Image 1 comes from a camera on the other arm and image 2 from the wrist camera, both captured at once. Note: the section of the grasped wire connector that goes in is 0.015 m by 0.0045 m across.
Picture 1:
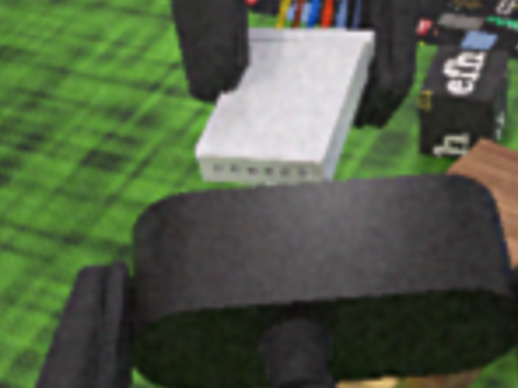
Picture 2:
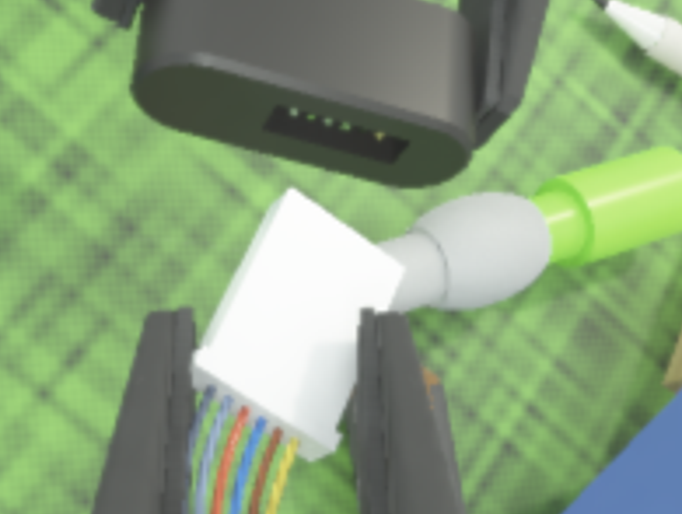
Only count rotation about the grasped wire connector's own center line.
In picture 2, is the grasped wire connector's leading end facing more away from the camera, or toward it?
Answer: away

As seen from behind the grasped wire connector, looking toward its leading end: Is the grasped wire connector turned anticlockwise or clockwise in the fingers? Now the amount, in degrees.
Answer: clockwise, 29.3 degrees

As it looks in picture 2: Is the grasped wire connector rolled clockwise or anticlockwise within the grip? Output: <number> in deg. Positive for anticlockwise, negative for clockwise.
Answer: -29.3

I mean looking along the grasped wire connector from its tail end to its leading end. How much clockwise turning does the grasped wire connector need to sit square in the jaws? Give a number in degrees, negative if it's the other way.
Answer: -29.3

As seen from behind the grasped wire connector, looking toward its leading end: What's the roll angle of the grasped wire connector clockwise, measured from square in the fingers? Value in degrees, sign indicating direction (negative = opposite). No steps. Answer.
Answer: 29.3

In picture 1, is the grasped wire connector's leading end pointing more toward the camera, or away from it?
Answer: toward
